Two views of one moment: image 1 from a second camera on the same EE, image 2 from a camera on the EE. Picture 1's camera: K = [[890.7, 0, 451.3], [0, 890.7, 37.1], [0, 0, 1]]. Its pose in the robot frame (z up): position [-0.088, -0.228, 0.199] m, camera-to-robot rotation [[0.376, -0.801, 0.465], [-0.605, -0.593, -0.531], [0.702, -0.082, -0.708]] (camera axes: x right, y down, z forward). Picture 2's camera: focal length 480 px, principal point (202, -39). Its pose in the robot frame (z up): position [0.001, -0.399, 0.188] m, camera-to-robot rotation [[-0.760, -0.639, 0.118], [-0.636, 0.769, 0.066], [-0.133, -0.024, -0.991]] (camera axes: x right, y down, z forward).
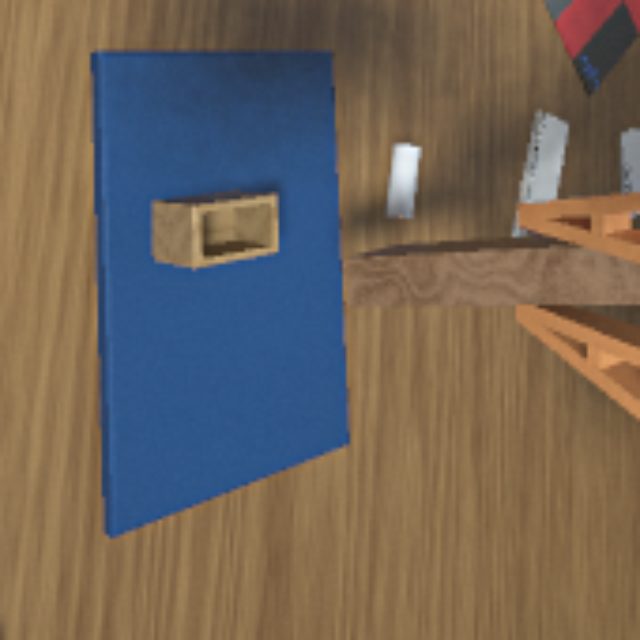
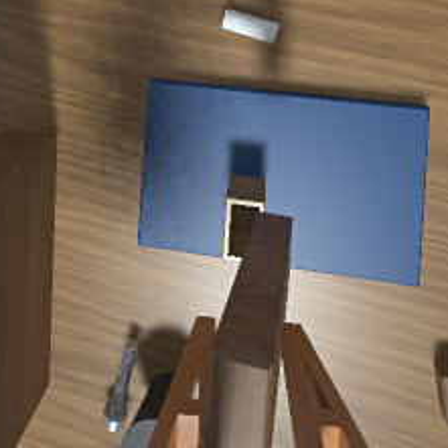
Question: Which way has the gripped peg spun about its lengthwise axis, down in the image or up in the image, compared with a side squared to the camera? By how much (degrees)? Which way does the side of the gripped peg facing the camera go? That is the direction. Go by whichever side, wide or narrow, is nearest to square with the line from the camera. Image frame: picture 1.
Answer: down, 9.1°
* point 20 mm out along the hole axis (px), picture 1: (290, 236)
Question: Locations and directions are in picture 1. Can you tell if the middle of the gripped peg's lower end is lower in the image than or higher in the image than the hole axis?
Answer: lower
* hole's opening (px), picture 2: (243, 231)
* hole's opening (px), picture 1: (238, 229)
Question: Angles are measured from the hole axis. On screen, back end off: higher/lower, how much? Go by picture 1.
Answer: Higher, 8.1°
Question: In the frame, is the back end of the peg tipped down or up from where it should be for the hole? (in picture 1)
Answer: up
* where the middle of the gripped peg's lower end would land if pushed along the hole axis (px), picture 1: (288, 260)
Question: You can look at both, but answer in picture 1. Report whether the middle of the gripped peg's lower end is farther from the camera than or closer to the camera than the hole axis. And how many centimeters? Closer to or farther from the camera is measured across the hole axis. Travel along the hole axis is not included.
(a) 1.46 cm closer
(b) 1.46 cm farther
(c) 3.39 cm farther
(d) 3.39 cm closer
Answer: b
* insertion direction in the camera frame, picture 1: [-0.70, 0.08, 0.71]
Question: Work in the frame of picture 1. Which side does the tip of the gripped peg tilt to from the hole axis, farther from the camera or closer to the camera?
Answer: closer
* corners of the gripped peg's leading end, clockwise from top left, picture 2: (261, 213), (289, 218), (286, 281), (257, 275)
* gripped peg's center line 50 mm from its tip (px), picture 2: (250, 358)
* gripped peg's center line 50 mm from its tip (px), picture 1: (586, 266)
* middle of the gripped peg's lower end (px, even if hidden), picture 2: (273, 246)
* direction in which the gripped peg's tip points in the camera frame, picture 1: [-0.79, 0.18, 0.58]
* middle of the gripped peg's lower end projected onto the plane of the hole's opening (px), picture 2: (272, 197)
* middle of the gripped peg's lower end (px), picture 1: (370, 274)
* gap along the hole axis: 2.94 cm
